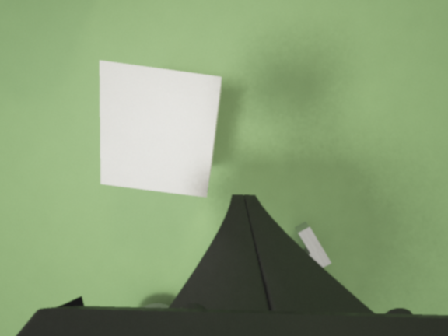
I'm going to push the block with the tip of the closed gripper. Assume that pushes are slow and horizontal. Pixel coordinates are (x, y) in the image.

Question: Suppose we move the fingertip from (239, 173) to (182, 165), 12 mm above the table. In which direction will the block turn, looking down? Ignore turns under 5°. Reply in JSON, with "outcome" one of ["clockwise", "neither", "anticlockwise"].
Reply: {"outcome": "clockwise"}
